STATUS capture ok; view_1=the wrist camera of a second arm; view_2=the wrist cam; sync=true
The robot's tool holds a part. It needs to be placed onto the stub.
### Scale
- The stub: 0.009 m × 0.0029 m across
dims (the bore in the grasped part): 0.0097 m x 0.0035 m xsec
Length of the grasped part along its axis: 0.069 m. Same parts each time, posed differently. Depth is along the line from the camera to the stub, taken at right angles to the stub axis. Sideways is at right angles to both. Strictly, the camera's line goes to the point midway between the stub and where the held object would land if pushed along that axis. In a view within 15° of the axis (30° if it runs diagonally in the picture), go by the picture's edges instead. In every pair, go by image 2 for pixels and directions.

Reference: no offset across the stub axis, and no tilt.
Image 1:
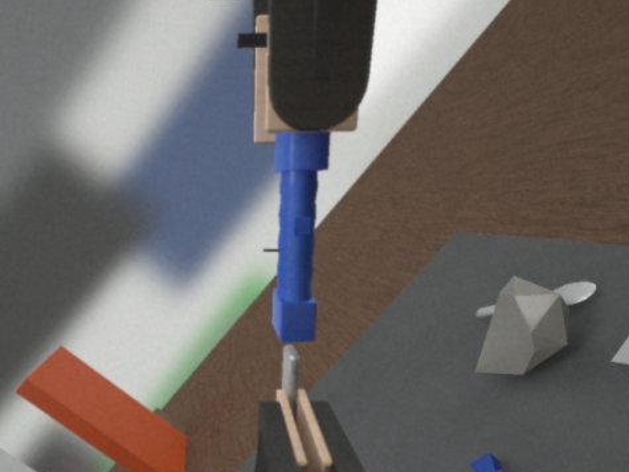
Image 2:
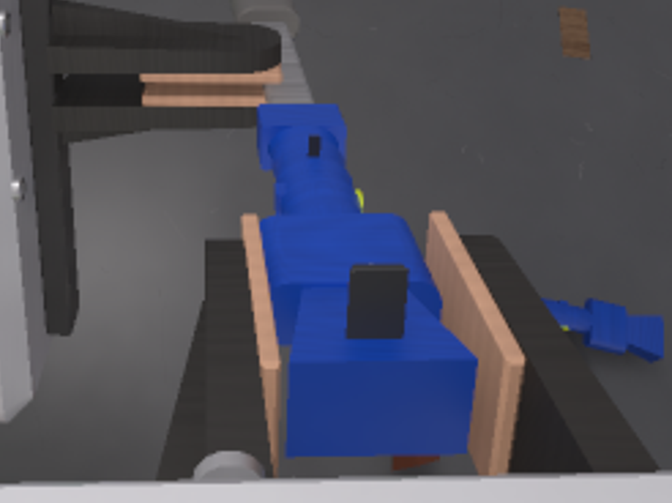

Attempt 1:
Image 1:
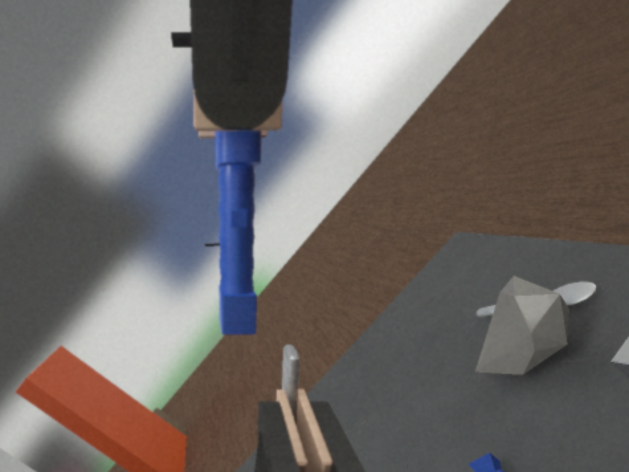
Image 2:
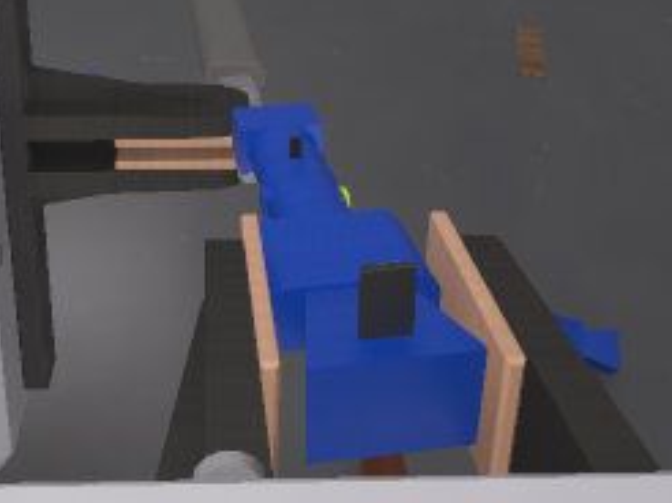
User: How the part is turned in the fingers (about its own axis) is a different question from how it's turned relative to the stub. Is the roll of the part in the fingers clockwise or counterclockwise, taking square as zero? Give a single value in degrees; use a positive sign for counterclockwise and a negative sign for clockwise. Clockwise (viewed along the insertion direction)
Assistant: 2
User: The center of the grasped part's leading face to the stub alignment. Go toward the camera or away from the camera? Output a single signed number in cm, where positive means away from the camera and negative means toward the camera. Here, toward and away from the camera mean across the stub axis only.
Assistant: 1.32
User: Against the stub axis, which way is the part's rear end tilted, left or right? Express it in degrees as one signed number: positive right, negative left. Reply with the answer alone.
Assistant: 3

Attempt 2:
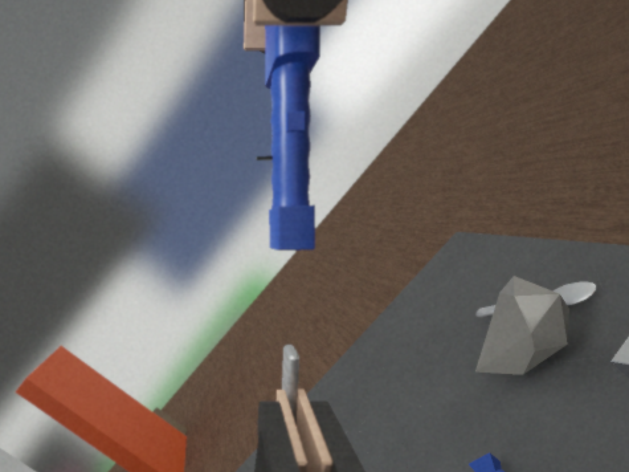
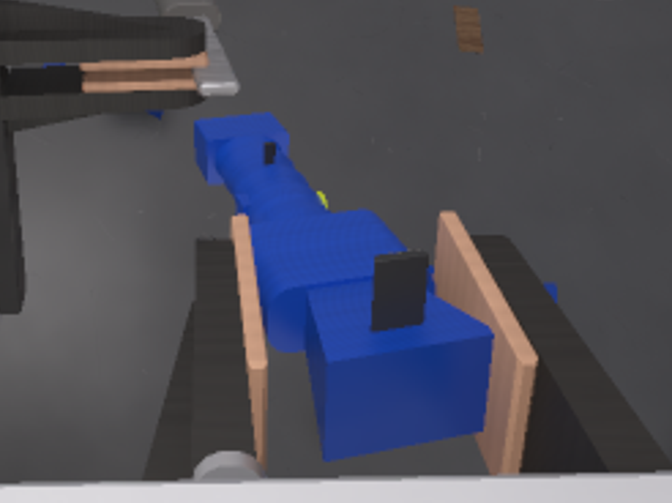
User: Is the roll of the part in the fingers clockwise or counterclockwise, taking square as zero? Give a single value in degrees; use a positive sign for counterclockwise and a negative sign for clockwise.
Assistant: 0
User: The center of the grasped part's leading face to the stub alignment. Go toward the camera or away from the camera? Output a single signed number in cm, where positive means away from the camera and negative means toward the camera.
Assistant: 0.19
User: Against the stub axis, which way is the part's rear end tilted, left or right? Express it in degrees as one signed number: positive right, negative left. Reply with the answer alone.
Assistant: 6

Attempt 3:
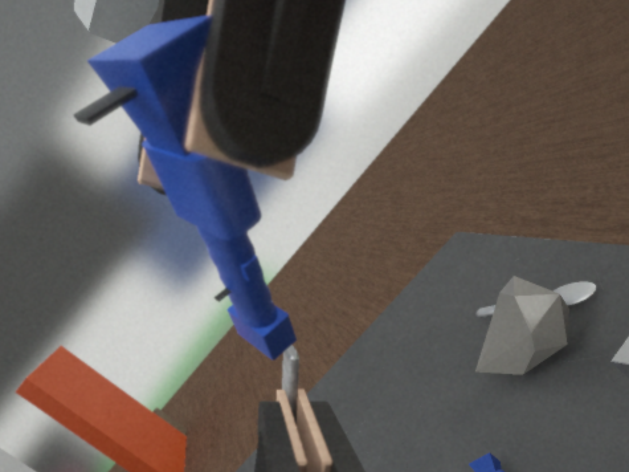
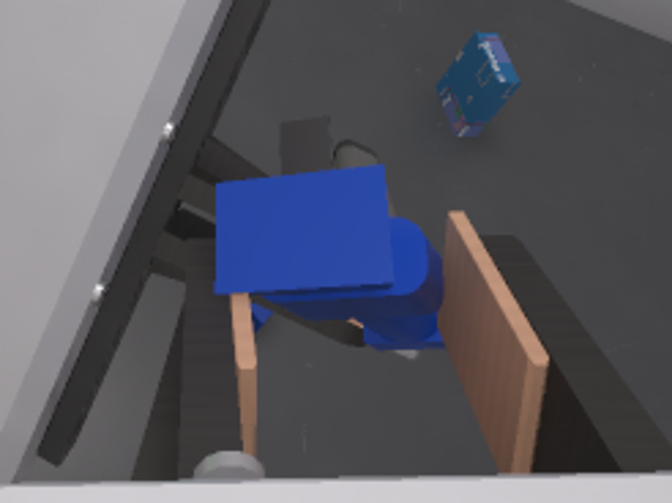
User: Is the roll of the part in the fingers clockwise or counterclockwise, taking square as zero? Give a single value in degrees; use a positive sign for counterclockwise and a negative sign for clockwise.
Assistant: -2
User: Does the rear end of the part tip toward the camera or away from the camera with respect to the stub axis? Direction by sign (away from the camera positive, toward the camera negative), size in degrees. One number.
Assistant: -33
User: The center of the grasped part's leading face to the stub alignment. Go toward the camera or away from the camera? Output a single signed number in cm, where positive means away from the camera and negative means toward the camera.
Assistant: 0.46
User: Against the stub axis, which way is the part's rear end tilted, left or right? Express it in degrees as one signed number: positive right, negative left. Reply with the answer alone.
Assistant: -9
